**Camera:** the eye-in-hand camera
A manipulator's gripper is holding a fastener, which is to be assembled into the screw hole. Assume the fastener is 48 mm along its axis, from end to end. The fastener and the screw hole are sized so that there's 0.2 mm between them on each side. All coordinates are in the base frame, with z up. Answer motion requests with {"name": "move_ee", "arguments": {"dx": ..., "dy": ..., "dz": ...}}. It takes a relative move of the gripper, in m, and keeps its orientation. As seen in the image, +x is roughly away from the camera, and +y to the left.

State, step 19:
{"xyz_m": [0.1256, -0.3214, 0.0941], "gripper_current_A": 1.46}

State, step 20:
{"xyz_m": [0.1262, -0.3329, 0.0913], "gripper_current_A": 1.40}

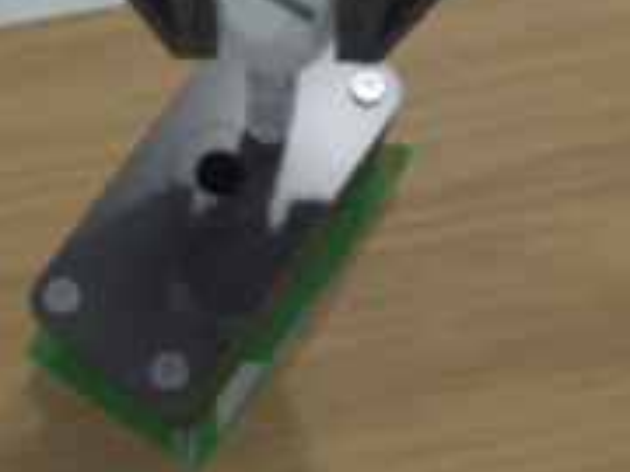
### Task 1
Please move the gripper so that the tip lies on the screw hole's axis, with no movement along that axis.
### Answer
{"name": "move_ee", "arguments": {"dx": -0.0077, "dy": 0.0087, "dz": 0.0000}}
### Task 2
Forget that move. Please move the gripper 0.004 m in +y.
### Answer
{"name": "move_ee", "arguments": {"dx": 0.0000, "dy": 0.0040, "dz": 0.0000}}
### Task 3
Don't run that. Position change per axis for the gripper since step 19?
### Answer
[0.0006, -0.0115, -0.0028]
